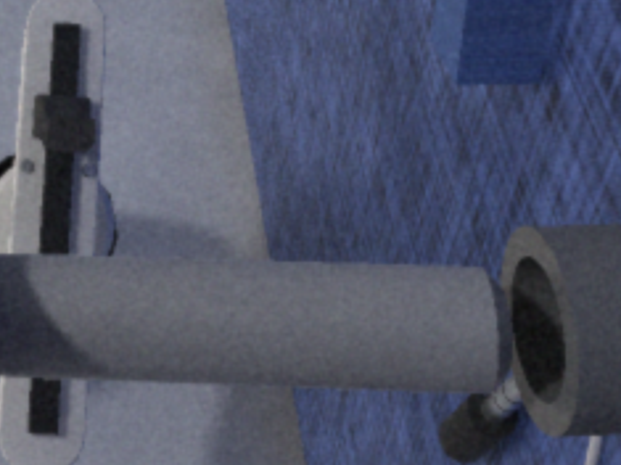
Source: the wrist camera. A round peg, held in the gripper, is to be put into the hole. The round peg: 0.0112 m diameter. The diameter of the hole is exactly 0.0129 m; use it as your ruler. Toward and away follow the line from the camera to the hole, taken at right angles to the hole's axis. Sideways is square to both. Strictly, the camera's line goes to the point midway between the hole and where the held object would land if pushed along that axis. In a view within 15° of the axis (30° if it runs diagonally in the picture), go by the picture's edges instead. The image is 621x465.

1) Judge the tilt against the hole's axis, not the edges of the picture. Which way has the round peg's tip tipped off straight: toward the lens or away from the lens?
Toward the lens, by 6°.
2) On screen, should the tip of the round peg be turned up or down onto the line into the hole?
up
